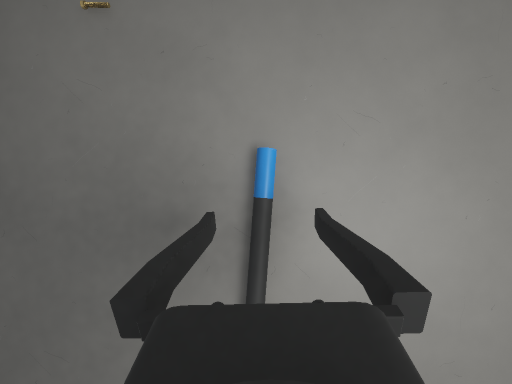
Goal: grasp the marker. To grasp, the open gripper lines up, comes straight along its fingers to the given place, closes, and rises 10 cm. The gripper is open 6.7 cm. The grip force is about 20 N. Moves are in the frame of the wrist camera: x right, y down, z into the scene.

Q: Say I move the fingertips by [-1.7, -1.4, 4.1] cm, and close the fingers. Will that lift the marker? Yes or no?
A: Yes

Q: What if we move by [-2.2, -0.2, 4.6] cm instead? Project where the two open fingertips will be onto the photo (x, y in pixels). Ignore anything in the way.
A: [199, 212] and [276, 210]

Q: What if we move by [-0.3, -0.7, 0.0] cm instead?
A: [211, 211] and [310, 207]
